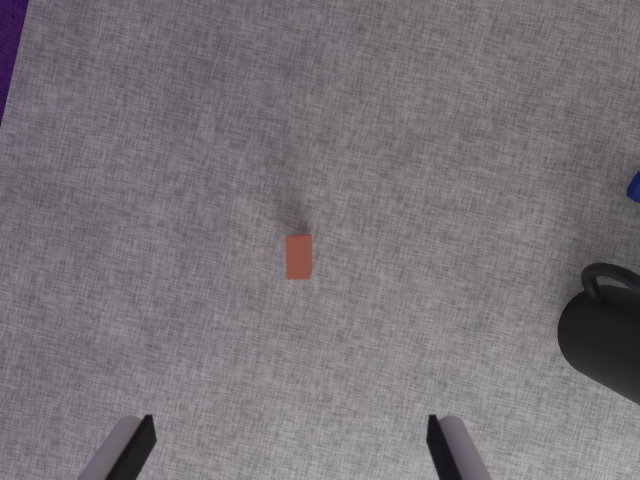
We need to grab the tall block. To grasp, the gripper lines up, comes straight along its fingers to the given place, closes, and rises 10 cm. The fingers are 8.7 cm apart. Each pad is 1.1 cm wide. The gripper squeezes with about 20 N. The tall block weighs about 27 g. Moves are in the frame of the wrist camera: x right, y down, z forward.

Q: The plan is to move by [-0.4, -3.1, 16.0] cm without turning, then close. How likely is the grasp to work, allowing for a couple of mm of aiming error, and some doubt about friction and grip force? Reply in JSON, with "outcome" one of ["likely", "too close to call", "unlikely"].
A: {"outcome": "too close to call"}

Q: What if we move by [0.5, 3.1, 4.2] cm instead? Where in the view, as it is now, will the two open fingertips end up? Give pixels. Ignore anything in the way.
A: [212, 445] and [408, 445]

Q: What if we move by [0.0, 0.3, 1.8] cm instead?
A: [178, 407] and [411, 407]

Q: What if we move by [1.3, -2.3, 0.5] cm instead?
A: [201, 349] and [461, 348]

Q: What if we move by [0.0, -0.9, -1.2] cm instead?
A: [135, 418] and [440, 418]
